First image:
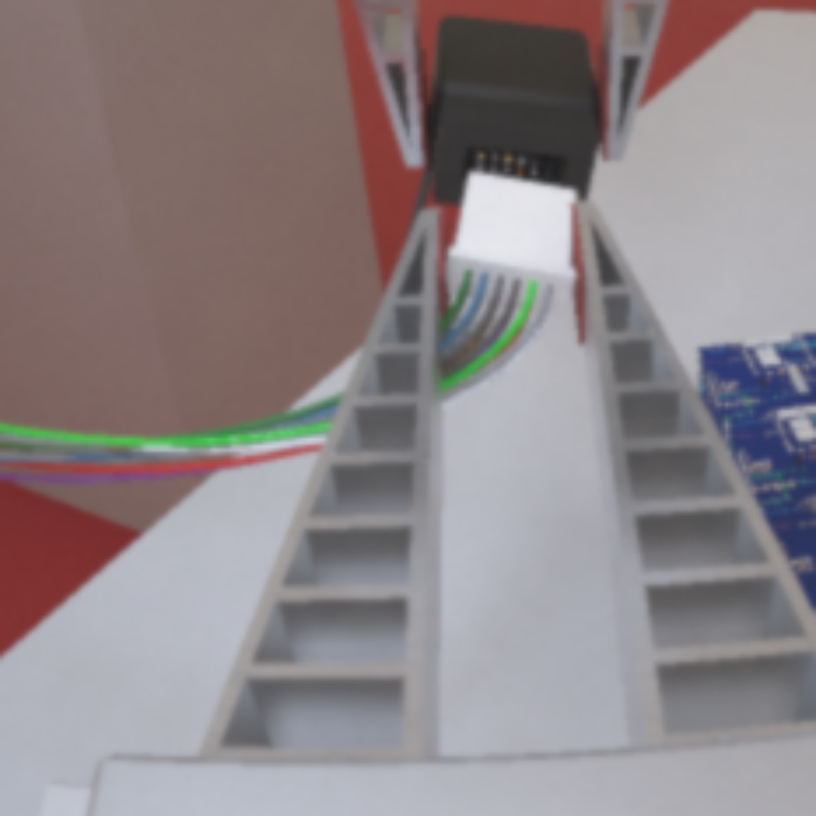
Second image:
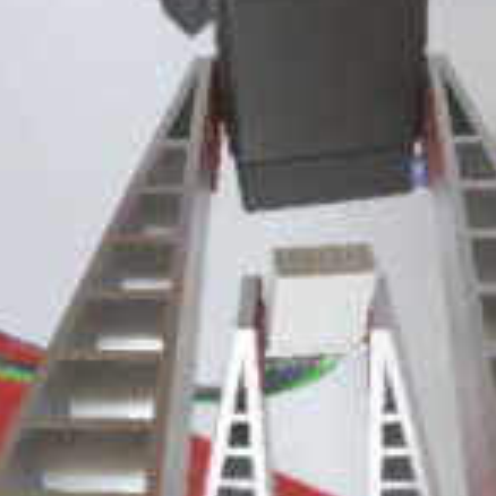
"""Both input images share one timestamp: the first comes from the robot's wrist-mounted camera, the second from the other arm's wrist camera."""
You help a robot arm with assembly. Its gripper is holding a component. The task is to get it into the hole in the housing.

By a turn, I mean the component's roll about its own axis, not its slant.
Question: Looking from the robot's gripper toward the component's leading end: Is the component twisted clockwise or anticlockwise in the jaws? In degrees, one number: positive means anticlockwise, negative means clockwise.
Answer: -11
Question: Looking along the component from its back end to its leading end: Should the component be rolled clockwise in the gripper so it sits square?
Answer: no
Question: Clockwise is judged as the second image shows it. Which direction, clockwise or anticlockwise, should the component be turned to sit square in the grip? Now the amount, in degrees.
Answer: clockwise, 11 degrees
